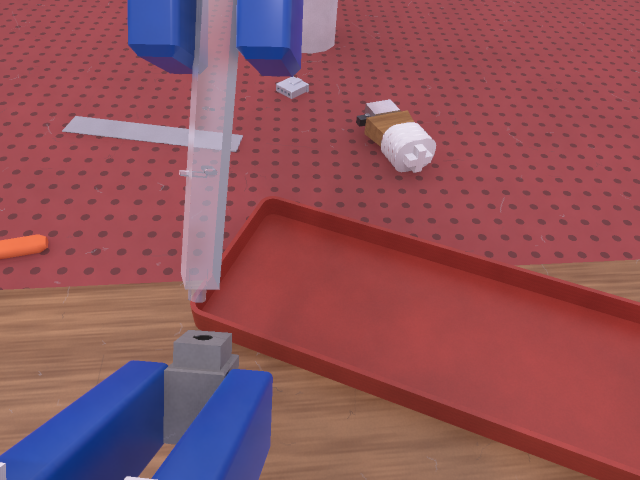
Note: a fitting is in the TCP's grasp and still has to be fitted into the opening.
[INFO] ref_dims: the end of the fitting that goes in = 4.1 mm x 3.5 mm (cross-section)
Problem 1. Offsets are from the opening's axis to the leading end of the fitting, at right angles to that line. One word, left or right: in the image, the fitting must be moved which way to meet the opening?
right
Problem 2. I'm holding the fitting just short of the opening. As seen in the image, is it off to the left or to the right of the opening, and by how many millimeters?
To the left, 1 mm
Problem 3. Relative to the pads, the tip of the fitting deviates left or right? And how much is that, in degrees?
Left, 5°
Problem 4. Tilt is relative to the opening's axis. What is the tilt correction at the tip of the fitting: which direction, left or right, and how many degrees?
Right, 3°
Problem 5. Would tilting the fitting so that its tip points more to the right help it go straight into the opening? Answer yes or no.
yes
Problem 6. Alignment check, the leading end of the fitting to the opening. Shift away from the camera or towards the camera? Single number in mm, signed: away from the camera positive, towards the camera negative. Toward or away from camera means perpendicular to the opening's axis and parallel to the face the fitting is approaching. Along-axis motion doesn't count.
-1
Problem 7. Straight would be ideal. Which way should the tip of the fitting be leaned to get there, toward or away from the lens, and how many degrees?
Toward the lens, 9°
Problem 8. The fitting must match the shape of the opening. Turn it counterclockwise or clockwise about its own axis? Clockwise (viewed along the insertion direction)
Clockwise
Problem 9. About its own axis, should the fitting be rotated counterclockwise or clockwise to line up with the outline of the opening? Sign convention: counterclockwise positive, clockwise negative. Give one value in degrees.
-26
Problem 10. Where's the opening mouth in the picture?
(203, 337)
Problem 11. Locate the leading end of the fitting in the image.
(198, 299)
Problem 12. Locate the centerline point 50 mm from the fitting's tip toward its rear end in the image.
(213, 74)
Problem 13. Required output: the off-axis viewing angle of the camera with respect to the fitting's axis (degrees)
68°
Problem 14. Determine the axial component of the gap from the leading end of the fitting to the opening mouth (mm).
9 mm
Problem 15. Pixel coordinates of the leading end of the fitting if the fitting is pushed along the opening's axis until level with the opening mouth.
(197, 336)
